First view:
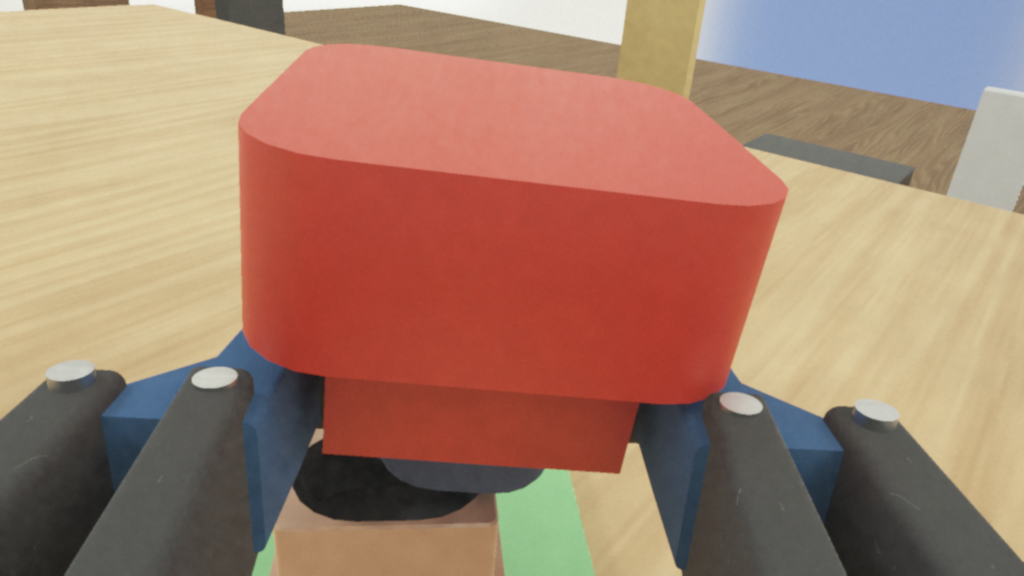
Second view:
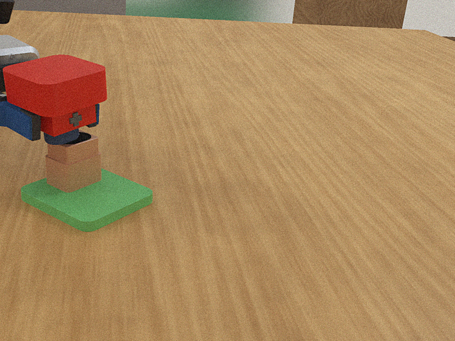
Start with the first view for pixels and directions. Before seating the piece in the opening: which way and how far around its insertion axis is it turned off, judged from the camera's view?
clockwise 2°
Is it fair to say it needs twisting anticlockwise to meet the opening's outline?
Yes
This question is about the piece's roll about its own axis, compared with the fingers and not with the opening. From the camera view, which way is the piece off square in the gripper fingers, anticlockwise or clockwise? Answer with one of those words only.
anticlockwise
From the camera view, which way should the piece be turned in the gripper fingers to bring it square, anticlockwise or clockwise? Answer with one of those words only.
clockwise
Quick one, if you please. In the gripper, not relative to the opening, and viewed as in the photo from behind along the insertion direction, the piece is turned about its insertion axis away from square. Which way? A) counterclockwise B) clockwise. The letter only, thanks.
A
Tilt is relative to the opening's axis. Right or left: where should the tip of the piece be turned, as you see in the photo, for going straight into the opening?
right
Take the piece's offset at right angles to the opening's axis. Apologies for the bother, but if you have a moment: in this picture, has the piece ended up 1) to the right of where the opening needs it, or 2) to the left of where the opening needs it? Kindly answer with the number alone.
1
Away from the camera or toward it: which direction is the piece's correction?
Toward the camera.
